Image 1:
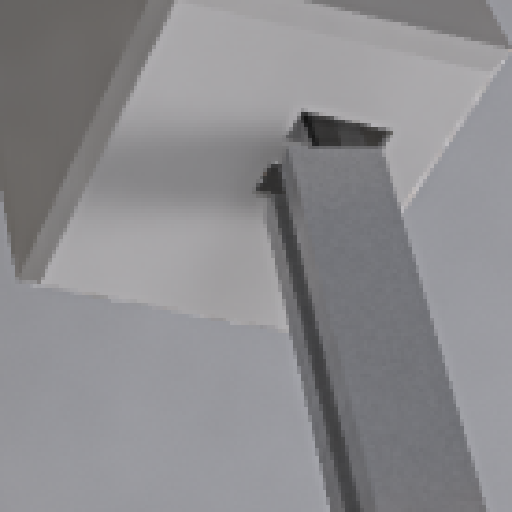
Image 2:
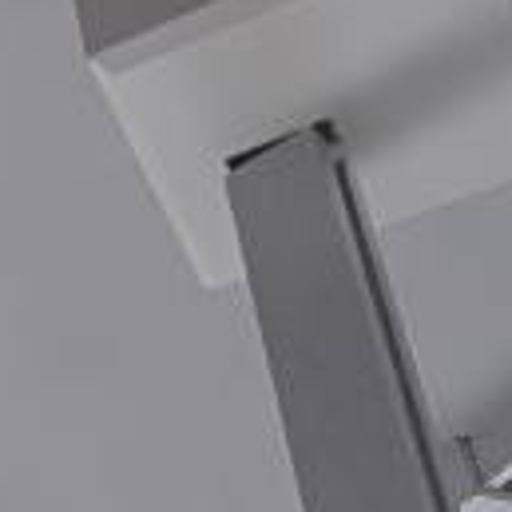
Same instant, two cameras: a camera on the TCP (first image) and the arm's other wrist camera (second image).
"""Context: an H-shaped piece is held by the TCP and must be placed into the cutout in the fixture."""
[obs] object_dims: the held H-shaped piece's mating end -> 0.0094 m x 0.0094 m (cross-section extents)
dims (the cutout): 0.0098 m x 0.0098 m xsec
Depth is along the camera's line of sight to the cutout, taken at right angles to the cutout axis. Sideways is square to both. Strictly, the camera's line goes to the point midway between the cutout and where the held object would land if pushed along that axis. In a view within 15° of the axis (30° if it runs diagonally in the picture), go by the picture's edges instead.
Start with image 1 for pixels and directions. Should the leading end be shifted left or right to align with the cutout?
Right

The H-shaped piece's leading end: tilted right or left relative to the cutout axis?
Right

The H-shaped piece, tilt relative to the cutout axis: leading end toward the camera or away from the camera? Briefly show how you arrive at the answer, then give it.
Leading end at (321, 182)
30 mm back along its center line: (380, 410)
If it were straight, that would be at (397, 387)
The difference has a component of 16.5 px away from the camera
At about 7.29 px/mm, that's 16.5 / 7.29 = 2.3 mm
Its rear end leans asin(2.3 / 30) = 4° that way, so its leading end points toward the camera
So: Toward

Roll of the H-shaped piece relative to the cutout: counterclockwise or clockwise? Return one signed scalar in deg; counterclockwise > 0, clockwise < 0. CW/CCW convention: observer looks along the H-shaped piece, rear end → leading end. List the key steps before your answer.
Across its leading end, its midline runs from (276, 182) to (367, 182)
Matched to the cutout, that would run from (280, 174) to (362, 191)
So it's rolled about 14° counterclockwise
So: 14

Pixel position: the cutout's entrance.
(322, 162)

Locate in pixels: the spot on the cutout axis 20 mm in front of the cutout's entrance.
(370, 292)

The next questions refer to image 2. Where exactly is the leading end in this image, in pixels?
(290, 178)

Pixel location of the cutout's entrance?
(290, 171)

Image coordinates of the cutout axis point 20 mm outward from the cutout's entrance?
(336, 327)

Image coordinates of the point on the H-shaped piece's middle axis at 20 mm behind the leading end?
(330, 323)

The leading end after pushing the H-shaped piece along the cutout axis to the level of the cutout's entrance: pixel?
(286, 165)

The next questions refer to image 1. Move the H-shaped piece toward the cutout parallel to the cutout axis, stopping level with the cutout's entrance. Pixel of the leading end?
(317, 171)

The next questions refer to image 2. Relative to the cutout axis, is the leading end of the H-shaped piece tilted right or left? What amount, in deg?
Right, 1°

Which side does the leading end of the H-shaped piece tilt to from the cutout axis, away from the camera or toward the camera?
Away

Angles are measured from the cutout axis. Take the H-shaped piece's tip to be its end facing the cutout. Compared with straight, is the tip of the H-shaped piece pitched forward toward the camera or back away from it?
The tip is pitched back away from the camera.
